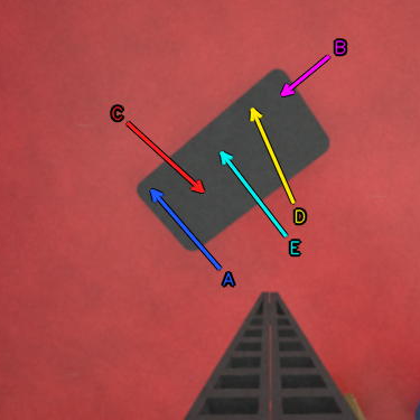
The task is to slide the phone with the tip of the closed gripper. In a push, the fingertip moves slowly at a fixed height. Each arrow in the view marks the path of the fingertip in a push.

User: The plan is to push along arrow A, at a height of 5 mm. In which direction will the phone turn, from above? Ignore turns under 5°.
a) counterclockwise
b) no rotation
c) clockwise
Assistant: c
